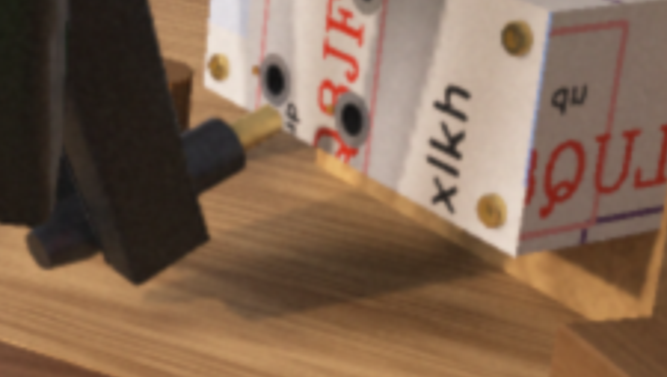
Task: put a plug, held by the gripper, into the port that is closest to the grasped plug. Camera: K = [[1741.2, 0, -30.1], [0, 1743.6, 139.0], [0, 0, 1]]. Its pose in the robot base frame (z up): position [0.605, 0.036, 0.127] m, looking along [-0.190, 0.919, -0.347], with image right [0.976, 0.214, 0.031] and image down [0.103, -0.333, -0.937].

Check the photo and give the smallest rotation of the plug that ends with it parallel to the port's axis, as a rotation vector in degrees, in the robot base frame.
[-11, 14, -5]
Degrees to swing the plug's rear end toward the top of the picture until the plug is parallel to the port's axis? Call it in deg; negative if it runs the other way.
19
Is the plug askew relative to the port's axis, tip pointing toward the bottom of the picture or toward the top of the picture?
up
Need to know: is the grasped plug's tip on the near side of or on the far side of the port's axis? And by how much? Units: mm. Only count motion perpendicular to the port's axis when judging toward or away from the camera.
5.5 mm to the far side
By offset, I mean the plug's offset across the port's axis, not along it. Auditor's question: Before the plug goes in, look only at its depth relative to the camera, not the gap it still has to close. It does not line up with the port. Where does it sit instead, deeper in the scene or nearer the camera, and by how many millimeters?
Deeper in the scene, 5.5 mm
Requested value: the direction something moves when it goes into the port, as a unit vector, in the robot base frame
[0.79, 0.61, 0.00]
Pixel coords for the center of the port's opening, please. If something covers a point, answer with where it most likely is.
(352, 119)
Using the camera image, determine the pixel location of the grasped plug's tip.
(275, 116)
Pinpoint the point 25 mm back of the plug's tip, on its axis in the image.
(160, 181)
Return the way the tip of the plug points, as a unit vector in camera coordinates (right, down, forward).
[0.83, -0.44, 0.35]
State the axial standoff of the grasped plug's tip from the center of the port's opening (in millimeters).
11.5
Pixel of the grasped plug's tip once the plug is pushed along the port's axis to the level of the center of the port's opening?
(330, 108)
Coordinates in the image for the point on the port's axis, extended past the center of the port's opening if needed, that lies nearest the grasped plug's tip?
(296, 127)
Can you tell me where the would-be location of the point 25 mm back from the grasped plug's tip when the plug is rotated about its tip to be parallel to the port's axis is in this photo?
(150, 134)
